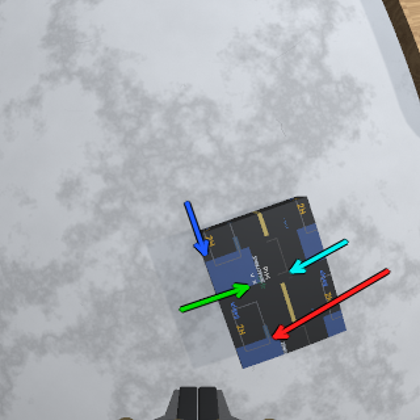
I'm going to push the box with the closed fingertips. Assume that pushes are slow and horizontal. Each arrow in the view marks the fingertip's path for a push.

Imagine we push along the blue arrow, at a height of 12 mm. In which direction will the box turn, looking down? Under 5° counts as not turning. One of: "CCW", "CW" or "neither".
CCW
